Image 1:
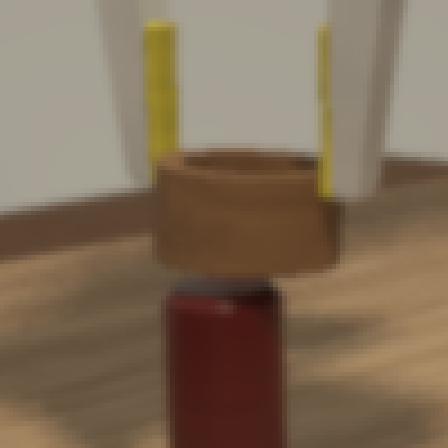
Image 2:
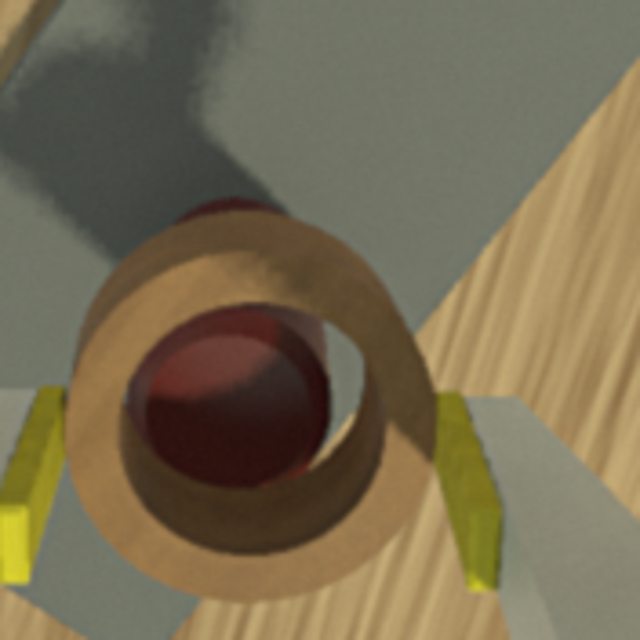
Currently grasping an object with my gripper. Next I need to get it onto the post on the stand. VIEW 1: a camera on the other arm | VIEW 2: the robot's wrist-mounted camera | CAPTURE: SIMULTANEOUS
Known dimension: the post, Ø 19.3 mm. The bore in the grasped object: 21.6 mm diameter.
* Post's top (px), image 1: [221, 284]
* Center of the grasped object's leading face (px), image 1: [246, 257]
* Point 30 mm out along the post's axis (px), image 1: [214, 90]
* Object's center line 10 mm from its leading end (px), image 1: [248, 194]
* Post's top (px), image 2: [228, 415]
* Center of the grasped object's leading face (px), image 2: [242, 375]
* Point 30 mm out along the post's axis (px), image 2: [221, 560]
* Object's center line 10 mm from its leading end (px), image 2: [249, 412]
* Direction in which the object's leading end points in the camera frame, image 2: [-0.07, -0.29, 0.96]
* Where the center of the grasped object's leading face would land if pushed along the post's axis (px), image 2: [243, 363]
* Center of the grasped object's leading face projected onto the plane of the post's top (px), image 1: [247, 278]
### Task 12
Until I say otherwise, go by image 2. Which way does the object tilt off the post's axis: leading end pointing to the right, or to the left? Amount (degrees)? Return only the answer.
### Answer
4 degrees left
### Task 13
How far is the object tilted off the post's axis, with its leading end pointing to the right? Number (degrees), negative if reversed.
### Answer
-4
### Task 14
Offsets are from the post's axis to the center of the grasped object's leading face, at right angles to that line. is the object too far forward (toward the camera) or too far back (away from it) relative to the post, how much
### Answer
too far forward, 5 mm
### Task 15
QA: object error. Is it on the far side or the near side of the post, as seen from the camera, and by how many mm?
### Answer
Near side, 5 mm
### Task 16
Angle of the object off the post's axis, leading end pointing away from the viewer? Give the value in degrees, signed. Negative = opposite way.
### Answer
2
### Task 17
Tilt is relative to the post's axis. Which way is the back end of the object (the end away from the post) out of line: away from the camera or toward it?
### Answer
Toward it
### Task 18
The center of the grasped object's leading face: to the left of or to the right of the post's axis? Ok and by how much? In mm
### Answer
1 mm right
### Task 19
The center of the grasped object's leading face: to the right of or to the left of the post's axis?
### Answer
Right
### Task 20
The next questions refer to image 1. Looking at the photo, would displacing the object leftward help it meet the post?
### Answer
Yes
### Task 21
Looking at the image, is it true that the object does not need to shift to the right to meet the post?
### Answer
Yes
